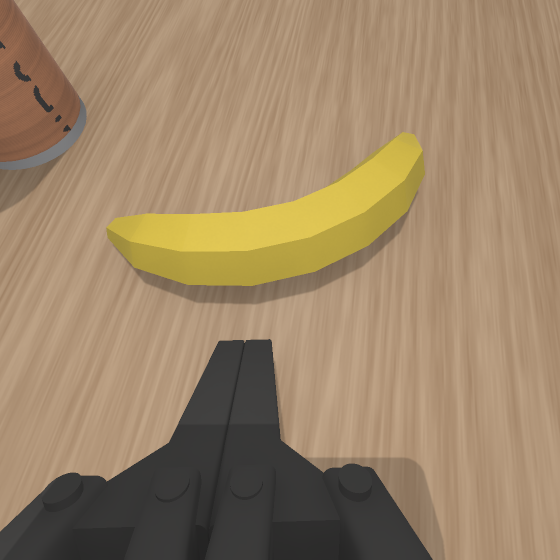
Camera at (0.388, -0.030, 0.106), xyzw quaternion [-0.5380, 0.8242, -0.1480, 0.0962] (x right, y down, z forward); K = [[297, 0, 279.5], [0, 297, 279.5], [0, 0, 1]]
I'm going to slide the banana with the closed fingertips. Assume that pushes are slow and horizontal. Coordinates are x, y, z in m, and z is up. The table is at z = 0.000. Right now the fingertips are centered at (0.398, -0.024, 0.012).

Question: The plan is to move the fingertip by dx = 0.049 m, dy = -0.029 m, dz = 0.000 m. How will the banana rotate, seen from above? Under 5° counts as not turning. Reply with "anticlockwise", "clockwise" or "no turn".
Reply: clockwise
